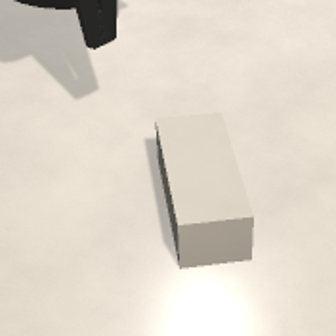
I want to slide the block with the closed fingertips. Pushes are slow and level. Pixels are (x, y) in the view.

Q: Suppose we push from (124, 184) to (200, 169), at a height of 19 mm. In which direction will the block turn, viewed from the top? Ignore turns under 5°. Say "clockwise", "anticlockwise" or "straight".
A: clockwise
